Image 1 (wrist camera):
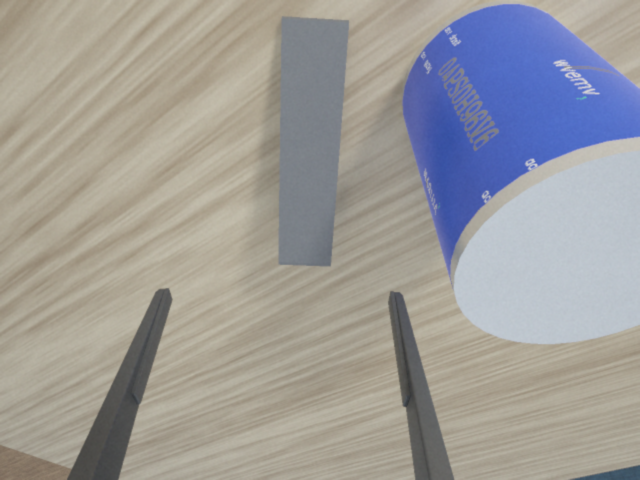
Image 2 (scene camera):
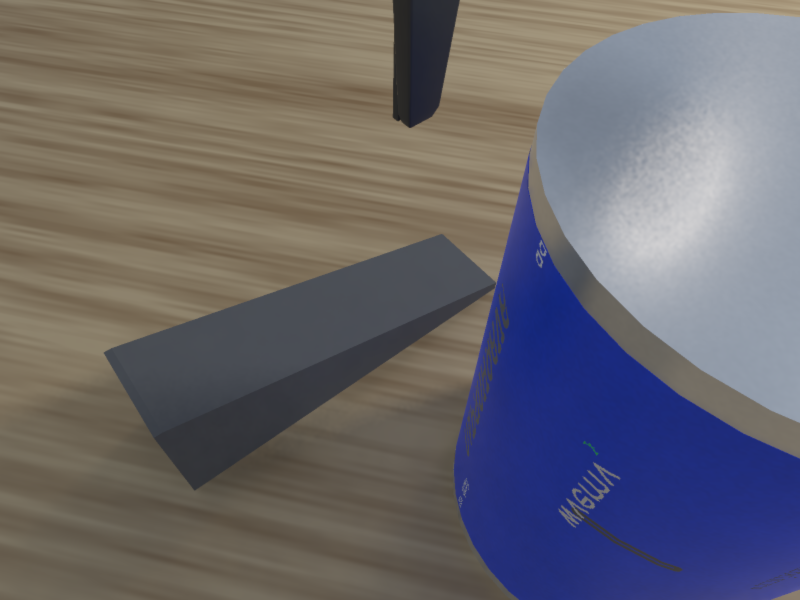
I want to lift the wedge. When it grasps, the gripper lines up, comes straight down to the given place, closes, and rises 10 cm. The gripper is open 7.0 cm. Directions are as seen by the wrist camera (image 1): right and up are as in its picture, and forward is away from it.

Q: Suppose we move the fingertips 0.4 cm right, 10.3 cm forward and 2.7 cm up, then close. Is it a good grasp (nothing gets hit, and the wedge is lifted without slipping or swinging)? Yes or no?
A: Yes

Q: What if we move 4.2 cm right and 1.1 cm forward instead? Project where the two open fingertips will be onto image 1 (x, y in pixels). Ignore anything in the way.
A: (302, 289) and (503, 292)

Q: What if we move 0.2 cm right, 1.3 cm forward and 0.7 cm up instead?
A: (190, 269) and (389, 272)

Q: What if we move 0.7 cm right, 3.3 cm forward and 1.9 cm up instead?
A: (215, 234) and (392, 237)

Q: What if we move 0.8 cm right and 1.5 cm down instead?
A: (197, 339) and (413, 341)
